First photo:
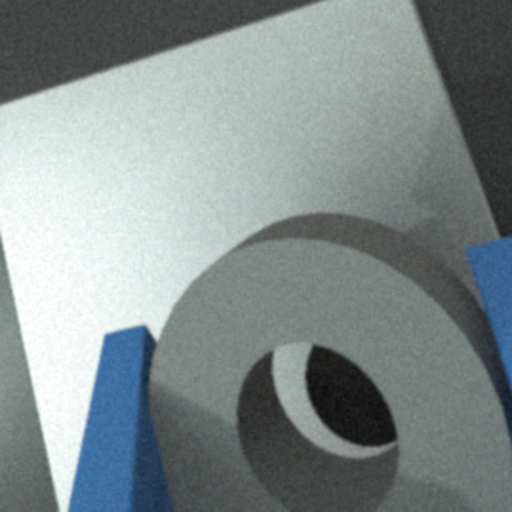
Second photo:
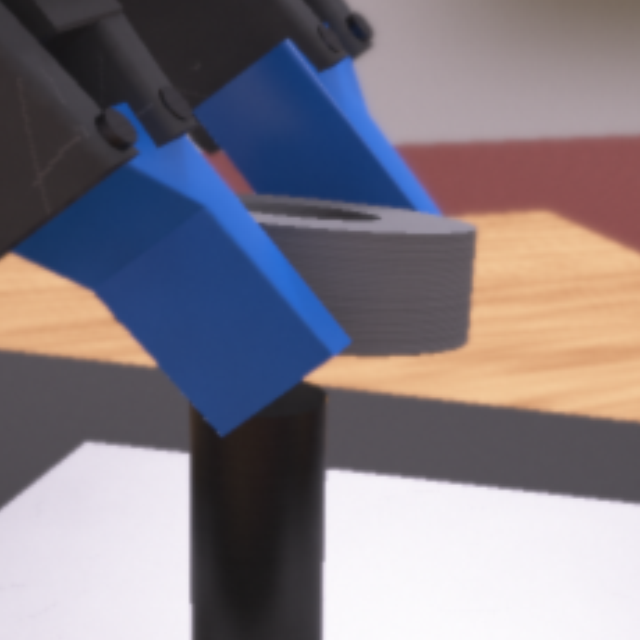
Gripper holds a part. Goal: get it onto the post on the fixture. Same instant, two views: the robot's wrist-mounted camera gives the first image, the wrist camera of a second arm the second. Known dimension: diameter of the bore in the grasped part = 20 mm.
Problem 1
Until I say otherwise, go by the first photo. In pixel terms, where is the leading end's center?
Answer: (342, 378)
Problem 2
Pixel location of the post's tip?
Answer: (363, 382)
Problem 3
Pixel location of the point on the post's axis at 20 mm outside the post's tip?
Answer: (358, 446)
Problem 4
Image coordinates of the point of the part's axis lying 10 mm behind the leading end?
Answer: (324, 411)
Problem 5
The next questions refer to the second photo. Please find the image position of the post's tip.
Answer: (258, 395)
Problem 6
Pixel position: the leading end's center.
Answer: (294, 328)
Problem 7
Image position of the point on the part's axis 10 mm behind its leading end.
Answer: (299, 252)
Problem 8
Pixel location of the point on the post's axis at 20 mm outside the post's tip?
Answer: (259, 246)
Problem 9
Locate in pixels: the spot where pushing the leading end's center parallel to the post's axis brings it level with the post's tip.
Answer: (293, 395)
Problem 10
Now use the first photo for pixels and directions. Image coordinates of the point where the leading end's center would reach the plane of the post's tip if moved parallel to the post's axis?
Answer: (345, 355)
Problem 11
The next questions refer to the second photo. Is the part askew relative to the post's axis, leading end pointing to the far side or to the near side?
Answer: Near side
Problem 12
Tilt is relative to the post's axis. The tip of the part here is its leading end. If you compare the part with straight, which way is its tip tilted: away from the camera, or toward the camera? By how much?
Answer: Toward the camera, 9 degrees
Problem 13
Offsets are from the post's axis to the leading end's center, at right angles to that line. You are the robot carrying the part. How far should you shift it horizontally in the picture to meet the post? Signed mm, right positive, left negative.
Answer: -4.4 mm
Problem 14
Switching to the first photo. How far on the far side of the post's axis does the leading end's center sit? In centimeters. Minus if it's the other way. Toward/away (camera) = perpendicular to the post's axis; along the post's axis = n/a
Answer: -0.32
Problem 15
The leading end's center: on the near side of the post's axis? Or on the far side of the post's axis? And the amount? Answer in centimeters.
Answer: 0.32 cm to the near side
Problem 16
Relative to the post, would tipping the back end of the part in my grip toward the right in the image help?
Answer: Yes
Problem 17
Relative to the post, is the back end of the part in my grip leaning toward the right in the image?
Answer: No
